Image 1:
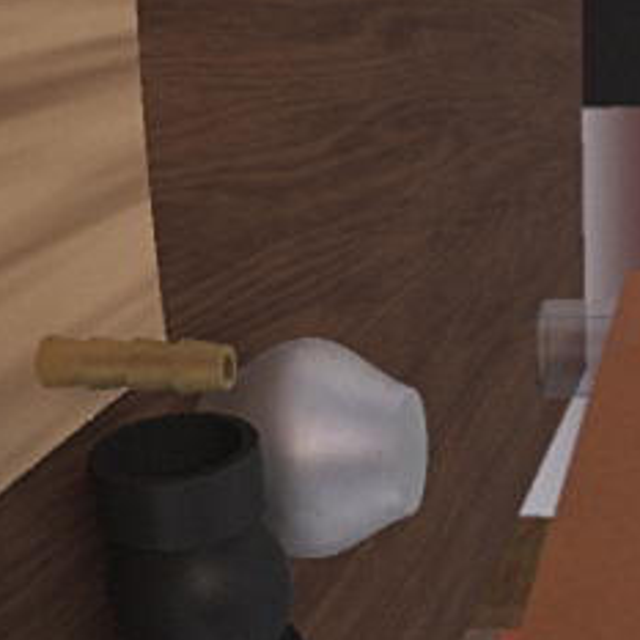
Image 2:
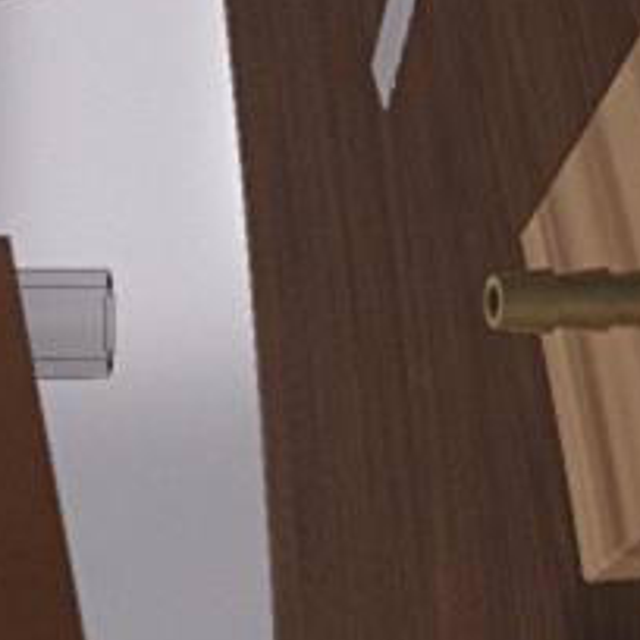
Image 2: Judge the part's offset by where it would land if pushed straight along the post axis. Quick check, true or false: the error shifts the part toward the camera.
False

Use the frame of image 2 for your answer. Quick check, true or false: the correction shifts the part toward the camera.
True

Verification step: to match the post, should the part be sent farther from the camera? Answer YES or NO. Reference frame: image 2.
NO

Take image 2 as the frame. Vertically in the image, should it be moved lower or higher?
Higher

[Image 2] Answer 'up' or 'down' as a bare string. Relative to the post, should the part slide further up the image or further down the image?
up
